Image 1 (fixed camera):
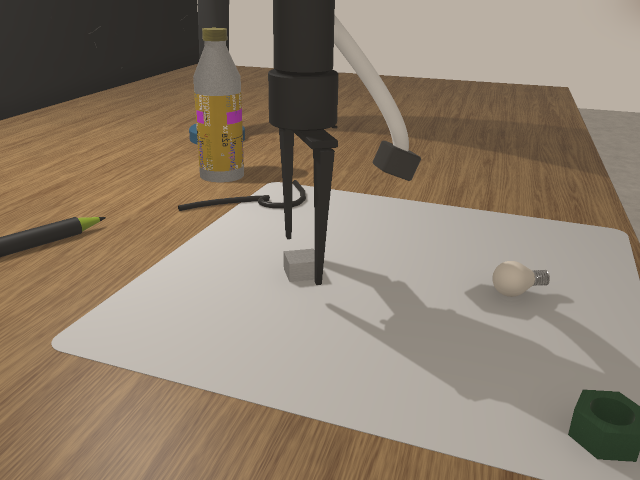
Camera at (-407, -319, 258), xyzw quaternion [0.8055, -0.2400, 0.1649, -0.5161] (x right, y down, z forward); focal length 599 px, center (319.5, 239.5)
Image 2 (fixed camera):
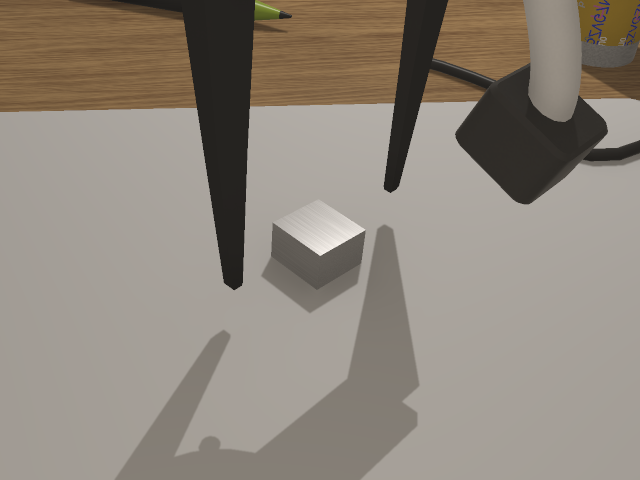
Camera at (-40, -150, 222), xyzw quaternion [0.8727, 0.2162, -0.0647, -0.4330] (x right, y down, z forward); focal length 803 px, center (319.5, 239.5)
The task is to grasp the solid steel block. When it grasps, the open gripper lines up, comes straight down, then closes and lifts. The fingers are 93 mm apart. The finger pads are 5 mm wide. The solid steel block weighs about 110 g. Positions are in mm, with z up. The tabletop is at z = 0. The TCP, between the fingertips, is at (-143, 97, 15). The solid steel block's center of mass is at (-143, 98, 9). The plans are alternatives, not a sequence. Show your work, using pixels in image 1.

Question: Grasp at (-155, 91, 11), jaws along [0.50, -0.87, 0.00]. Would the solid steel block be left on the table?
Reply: Open fingertips: (250, 258) and (341, 280)
Their height above the table: 11 mm
Way in: clear.
The fingers overlap it by 7 mm from their tips.
They meet a corner or a slope.
That's too steep for friction to hold.
Answer: Yes.

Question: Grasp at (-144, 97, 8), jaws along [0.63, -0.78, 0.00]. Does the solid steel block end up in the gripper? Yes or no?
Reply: Open fingertips: (253, 259) and (349, 274)
Their height above the table: 8 mm
Way in: clear.
The fingers overlap it by 11 mm from their tips.
Width at the pads: 34 mm
Once gripped, the pads press on it about 20° from head-on.
Weight: about 110 g
Center of mass: (301, 265), 1 mm horizontally from the middle of where it's gripped
The pads can hold that.
Answer: Yes

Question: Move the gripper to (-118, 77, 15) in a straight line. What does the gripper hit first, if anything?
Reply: Path of the gripper's tip: (302, 259) to (336, 261)
Height above the table: 15 mm to 15 mm
Nothing is in the way.
Answer: Nothing

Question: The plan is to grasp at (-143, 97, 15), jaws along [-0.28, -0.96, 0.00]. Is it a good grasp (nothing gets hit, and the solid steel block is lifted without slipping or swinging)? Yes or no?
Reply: Open fingertips: (289, 239) and (317, 282)
Their height above the table: 15 mm
Way in: clear.
The fingers overlap it by 3 mm from their tips.
Width at the pads: 26 mm
Once gripped, the pads press on it head-on.
Weight: about 110 g
Center of mass: (301, 265), 0 mm horizontally from the middle of where it's gripped
The pads can hold that.
Answer: Yes

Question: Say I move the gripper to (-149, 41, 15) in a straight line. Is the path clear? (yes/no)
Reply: Path of the gripper's tip: (302, 259) to (331, 286)
Height above the table: 15 mm to 15 mm
After 34 mm, a finger hits the solid steel block at (302, 249).
Answer: no

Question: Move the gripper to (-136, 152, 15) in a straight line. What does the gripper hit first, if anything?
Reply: Path of the gripper's tip: (302, 259) to (278, 237)
Height above the table: 15 mm to 15 mm
After 34 mm, a finger hits the solid steel block at (302, 262).
Answer: The solid steel block
